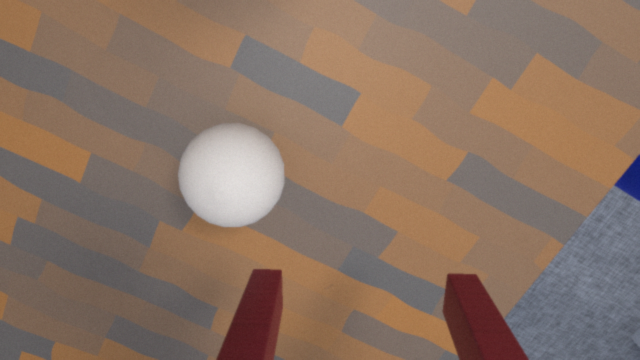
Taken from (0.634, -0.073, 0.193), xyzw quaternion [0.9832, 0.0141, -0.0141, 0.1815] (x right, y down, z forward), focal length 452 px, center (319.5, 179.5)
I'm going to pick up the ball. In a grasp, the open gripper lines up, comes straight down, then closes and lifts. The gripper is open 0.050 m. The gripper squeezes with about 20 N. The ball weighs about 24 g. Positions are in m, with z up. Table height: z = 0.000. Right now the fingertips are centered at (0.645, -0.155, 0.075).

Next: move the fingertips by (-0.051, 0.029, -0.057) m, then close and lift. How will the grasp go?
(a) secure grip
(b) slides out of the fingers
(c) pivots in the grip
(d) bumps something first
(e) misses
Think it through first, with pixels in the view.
Open fingertips: (171, 143) and (294, 145)
Their height above the table: 0.018 m
Way in: clear.
The fingers overlap it by 0.024 m from their tips.
Width at the pads: 0.040 m
Once gripped, the pads press on it about 20° from head-on.
Weight: about 24 g
Center of mass: (232, 175), 0.012 m horizontally from the middle of where it's gripped
The pads can hold that.
Answer: a

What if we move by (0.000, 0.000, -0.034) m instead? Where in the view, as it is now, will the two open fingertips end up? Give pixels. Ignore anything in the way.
(292, 237) and (424, 240)

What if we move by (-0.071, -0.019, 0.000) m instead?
(66, 330) and (217, 334)

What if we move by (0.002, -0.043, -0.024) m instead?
(295, 345) and (422, 349)

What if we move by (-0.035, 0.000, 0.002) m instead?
(168, 289) and (330, 293)

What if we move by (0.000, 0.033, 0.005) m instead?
(279, 197) and (463, 200)

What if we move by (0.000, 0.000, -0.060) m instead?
(297, 209) and (413, 211)

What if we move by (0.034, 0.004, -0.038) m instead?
(382, 226) and (514, 228)
